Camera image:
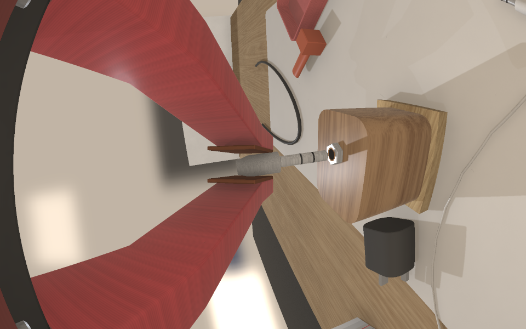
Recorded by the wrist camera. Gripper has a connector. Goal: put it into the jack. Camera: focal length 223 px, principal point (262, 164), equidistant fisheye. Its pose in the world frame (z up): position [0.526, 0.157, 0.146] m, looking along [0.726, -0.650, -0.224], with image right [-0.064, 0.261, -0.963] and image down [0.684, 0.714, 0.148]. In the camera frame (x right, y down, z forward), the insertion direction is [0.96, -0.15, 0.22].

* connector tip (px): (326, 155)
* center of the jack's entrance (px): (331, 154)
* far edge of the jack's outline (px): (328, 154)
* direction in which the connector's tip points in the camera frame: [0.98, -0.14, 0.11]
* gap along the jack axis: 3 mm
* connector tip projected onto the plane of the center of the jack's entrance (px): (331, 154)

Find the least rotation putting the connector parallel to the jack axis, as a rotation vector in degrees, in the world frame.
[-5, -4, 0]

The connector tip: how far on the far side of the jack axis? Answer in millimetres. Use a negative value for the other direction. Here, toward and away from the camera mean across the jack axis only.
0

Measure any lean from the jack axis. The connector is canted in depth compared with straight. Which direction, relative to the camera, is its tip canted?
Toward the camera

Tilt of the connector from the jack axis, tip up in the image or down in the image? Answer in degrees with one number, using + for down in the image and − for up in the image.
+0.8

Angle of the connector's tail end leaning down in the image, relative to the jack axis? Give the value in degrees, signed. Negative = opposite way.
-0.8

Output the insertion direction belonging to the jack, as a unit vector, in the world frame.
[0.00, 0.00, -1.00]
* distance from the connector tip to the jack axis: 0 mm
